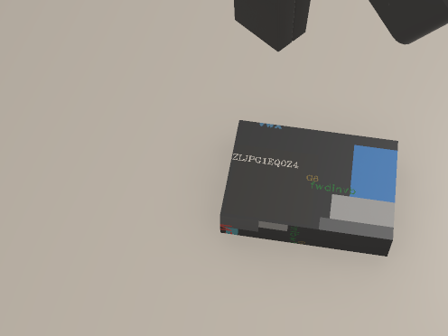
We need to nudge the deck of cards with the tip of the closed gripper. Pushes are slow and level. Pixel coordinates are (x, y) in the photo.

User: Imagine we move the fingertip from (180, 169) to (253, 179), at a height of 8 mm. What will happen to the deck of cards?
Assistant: It slides along with almost no turn.

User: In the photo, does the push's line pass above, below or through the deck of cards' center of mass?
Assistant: Through it

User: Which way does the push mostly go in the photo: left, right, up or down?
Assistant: right
